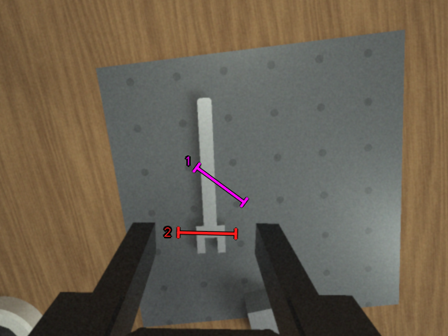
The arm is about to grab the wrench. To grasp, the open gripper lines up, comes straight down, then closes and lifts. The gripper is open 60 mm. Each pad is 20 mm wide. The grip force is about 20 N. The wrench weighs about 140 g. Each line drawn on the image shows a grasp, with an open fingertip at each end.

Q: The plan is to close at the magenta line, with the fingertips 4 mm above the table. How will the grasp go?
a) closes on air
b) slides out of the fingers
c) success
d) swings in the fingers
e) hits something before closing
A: e
